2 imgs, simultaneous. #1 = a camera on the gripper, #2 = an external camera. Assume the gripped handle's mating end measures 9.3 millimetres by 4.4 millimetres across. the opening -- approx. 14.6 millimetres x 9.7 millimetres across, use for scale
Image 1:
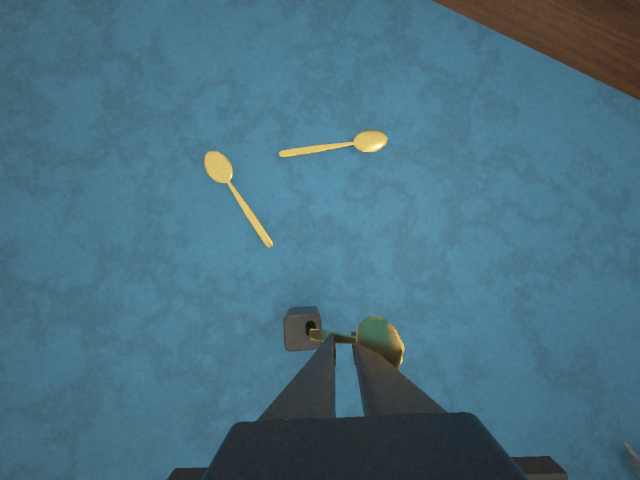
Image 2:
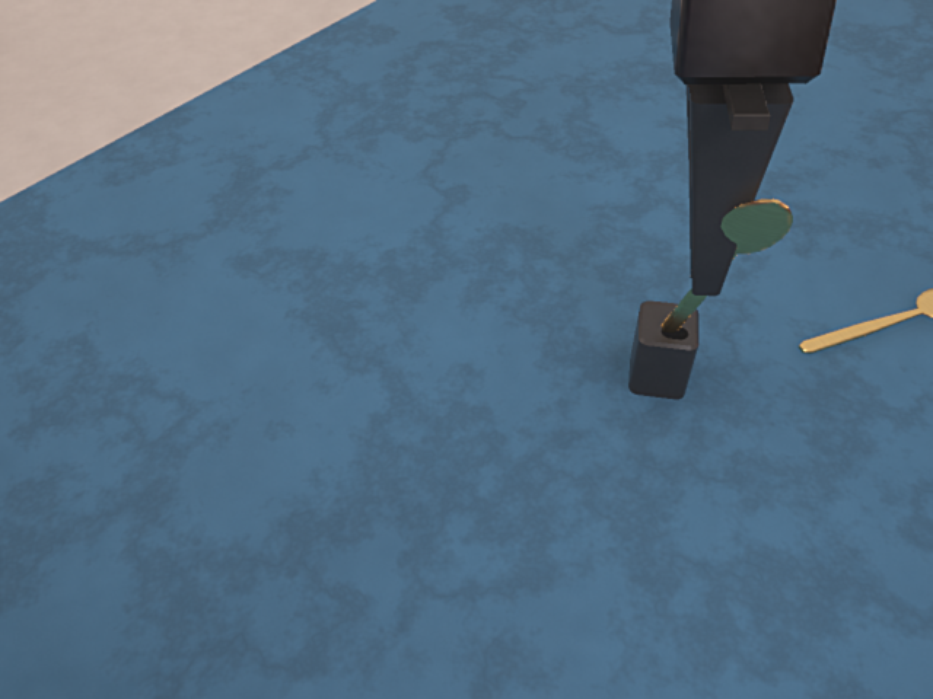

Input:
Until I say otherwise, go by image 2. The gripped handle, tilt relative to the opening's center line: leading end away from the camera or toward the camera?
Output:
Away
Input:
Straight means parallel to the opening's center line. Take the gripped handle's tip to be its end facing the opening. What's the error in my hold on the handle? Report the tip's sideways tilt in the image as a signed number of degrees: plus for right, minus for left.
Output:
-13°
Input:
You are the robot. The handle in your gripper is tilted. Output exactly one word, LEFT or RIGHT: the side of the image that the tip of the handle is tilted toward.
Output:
LEFT
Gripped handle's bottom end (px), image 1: (310, 333)
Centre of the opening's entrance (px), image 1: (310, 328)
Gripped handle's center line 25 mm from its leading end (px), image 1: (320, 335)
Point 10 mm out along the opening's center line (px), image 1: (310, 331)
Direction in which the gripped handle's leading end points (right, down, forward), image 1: [-0.35, 0.29, 0.89]
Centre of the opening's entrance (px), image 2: (674, 332)
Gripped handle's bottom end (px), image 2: (667, 330)
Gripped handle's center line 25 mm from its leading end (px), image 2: (683, 310)
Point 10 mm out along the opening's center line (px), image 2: (678, 319)
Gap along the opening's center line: 0.9 mm
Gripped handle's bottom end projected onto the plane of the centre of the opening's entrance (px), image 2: (666, 331)
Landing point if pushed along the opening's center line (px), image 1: (310, 333)
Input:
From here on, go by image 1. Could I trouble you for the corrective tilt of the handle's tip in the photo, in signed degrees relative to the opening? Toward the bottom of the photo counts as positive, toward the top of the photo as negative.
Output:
-12°
